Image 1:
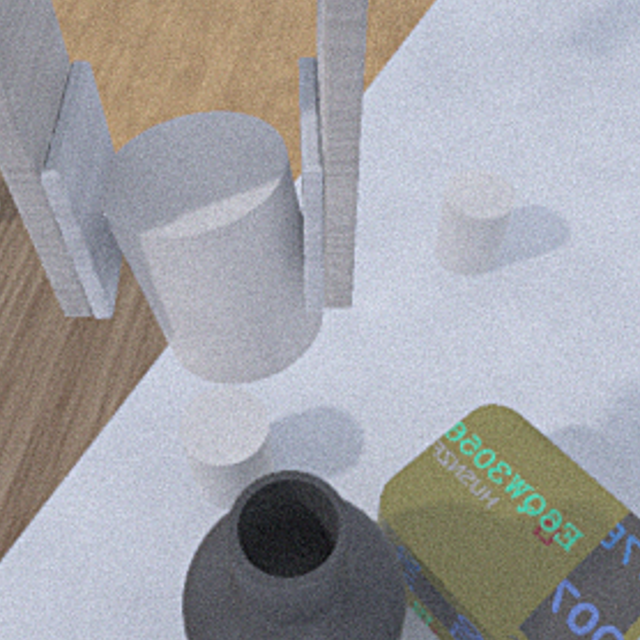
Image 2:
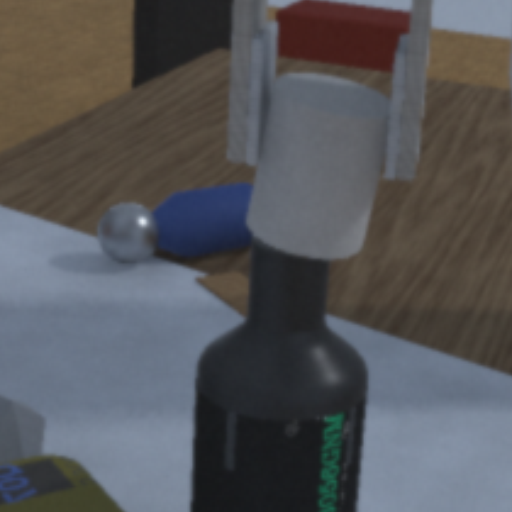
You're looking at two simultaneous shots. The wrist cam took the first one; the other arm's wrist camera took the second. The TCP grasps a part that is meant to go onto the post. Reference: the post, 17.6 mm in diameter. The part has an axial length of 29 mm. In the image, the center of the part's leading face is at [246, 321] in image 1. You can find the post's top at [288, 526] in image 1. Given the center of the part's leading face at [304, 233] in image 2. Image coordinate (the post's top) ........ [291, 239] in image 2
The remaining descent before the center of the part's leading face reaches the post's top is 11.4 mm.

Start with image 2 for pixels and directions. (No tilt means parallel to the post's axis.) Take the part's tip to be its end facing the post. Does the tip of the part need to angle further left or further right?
Further right
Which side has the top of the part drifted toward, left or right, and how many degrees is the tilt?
Right, 8.1°
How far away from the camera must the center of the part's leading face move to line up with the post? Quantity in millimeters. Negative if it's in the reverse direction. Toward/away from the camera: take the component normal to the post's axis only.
28.2
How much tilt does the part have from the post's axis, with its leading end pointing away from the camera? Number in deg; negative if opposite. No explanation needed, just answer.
4.5
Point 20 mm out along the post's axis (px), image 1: [282, 464]
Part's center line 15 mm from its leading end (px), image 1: [221, 251]
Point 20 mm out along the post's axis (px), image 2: [297, 151]
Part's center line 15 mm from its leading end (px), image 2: [320, 163]
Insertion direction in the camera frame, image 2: [-0.10, 0.93, 0.36]
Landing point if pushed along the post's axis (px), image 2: [301, 286]
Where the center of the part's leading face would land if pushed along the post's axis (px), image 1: [252, 363]
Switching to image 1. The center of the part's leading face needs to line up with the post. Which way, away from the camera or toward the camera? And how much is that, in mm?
28.2 mm toward
